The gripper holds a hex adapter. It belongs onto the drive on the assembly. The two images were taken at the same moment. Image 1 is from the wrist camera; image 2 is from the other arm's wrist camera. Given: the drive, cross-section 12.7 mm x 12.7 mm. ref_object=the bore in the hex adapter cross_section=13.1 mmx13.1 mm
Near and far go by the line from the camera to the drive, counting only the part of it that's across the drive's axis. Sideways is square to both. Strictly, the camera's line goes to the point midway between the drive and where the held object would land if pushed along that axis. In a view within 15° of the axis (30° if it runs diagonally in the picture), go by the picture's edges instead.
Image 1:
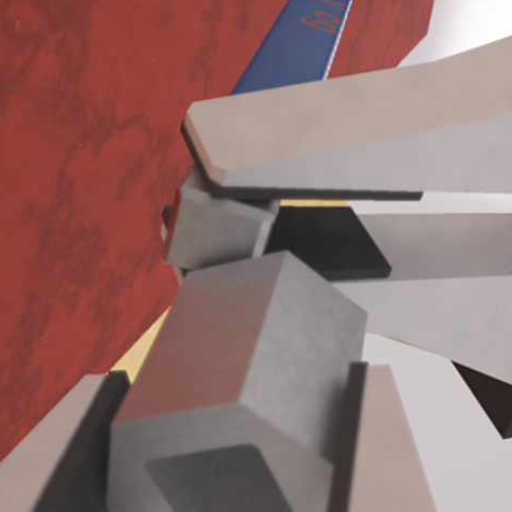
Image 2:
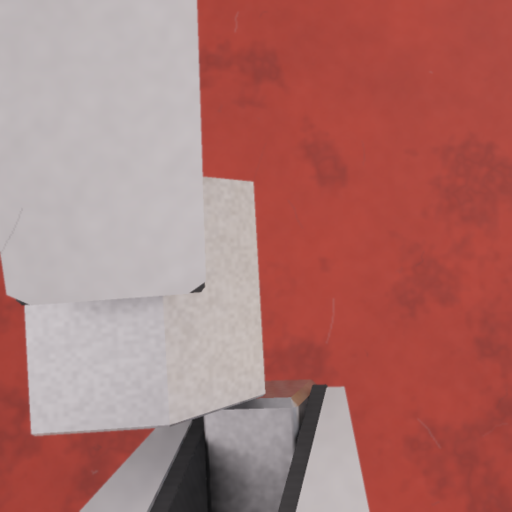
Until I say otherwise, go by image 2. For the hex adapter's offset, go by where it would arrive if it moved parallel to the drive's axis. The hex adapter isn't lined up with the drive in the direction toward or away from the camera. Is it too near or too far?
Too near
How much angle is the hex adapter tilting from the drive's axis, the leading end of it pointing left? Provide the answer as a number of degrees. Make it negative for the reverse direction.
0
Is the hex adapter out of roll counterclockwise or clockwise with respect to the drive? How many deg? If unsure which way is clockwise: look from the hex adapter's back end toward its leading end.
35° counterclockwise
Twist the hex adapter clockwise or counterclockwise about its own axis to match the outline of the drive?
clockwise
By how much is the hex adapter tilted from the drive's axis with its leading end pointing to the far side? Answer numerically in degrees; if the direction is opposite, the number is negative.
-1
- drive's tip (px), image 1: (213, 242)
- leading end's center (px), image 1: (270, 330)
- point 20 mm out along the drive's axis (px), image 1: (166, 344)
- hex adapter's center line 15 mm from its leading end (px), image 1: (246, 412)
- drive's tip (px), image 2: (264, 389)
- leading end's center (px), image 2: (150, 403)
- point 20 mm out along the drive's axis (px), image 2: (257, 245)
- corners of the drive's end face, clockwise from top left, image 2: (210, 399), (240, 381), (311, 379), (291, 397)
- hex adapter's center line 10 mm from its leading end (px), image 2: (145, 322)
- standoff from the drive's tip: 0.0011 m
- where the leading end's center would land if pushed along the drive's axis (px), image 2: (150, 412)
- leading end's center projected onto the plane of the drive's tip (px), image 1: (272, 325)
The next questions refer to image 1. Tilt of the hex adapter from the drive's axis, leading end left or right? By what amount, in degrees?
1° right
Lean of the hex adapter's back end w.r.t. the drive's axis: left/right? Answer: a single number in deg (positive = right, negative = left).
-1
